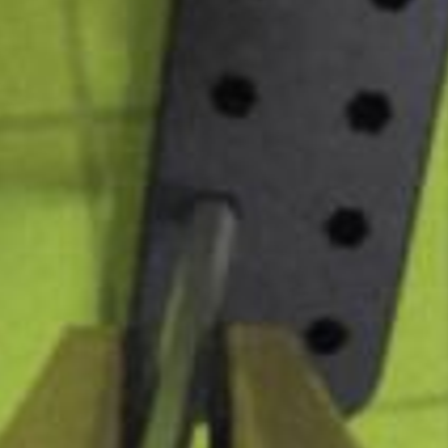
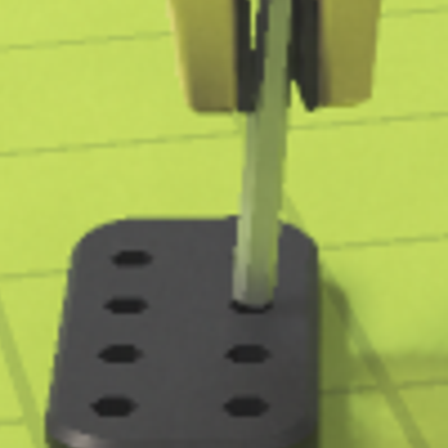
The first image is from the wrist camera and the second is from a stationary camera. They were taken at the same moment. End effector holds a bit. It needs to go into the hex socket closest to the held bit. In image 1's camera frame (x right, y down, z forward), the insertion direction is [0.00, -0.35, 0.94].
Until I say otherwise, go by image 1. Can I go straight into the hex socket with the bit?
No. Swing the bit's tail end 8.1 degrees right and 5.2 degrees to the near side, pivoting on its tip. Twist it 7.3 degrees clockwise, as seen from its tail end. Then slide it straight in.
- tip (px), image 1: (214, 216)
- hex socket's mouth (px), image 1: (215, 213)
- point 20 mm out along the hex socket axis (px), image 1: (220, 298)
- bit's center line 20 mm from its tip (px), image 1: (192, 316)
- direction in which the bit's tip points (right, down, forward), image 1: [0.13, -0.43, 0.89]
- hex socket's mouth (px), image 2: (250, 305)
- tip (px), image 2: (252, 301)
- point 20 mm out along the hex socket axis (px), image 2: (244, 152)
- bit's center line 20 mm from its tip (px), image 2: (265, 143)
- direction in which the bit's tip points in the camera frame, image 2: [-0.07, 0.99, 0.12]
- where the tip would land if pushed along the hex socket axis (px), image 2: (252, 304)
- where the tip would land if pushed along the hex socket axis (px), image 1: (214, 214)

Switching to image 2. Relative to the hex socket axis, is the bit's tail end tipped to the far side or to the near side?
far side

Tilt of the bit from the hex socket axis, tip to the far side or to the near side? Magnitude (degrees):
6.4 degrees to the near side
